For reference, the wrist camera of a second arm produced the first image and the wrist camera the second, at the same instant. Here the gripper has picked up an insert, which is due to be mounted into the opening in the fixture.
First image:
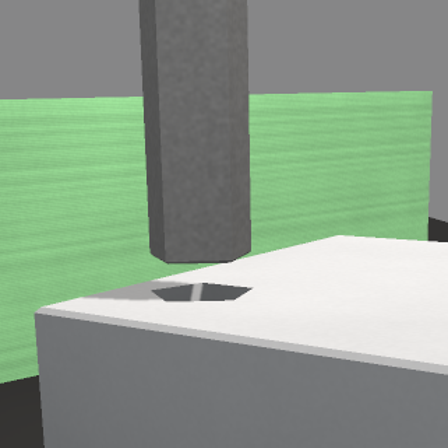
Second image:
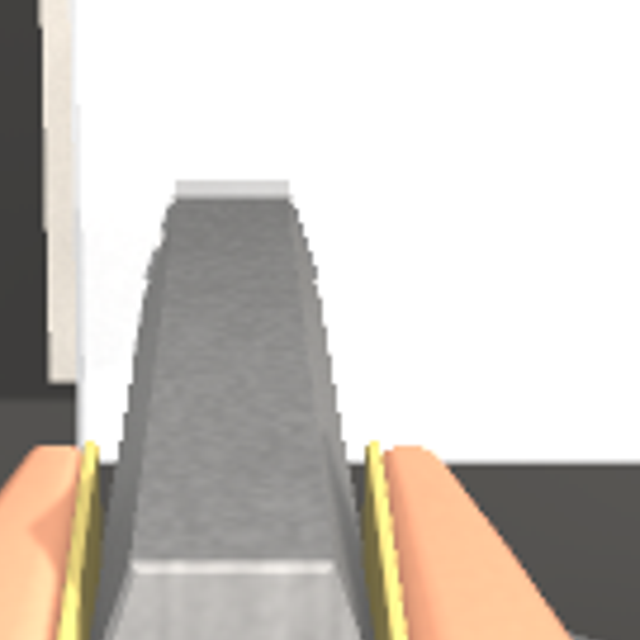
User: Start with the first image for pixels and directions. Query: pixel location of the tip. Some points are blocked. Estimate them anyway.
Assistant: (200, 256)
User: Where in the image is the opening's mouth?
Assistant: (201, 292)
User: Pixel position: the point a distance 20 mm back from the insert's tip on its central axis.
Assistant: (195, 105)
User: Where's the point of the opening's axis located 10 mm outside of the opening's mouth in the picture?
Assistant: (199, 219)
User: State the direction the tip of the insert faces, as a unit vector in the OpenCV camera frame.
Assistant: [0.02, 0.96, 0.27]
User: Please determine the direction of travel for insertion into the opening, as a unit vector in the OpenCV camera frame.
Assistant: [0.02, 0.96, 0.27]
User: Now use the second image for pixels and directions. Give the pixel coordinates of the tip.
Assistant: (232, 268)
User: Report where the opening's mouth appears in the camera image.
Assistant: (232, 250)
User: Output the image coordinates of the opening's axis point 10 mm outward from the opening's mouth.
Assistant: (232, 289)
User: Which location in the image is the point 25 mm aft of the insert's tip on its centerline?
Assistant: (232, 388)
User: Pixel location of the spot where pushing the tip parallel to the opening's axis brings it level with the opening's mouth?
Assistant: (232, 250)
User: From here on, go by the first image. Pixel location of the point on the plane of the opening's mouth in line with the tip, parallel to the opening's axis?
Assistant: (201, 292)
